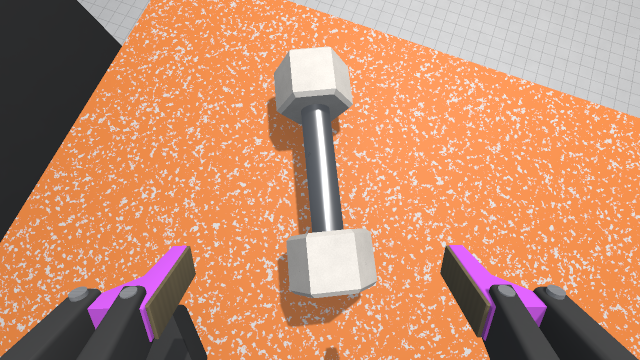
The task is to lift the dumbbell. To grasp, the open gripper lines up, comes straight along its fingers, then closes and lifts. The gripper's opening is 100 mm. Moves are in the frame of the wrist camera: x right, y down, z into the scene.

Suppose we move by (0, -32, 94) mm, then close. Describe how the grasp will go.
The fingers miss it, and close on air.
